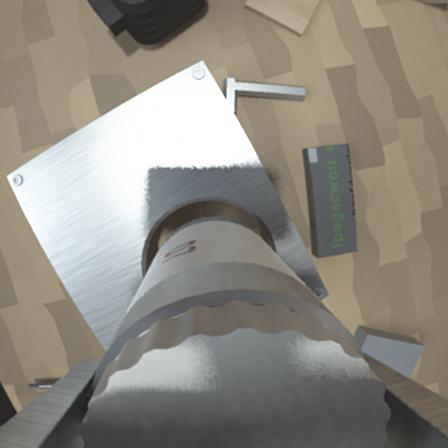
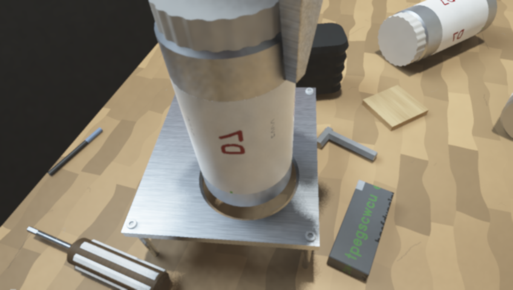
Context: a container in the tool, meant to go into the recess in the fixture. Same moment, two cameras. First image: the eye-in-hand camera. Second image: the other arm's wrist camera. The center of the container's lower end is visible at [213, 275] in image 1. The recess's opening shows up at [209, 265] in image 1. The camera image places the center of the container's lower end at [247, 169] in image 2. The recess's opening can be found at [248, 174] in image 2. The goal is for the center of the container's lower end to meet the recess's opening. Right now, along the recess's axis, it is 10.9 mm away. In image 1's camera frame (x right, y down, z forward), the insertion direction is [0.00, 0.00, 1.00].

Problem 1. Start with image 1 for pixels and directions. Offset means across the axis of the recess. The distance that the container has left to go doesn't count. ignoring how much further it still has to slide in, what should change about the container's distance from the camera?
make it closer
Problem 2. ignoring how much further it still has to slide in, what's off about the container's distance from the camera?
it's too far
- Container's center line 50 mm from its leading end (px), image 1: [219, 314]
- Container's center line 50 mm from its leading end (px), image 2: [240, 118]
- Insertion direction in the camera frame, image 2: [0.05, 0.64, 0.77]
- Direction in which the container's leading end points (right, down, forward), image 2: [0.05, 0.64, 0.77]
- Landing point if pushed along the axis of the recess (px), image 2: [248, 177]
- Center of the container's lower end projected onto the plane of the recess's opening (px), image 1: [213, 270]
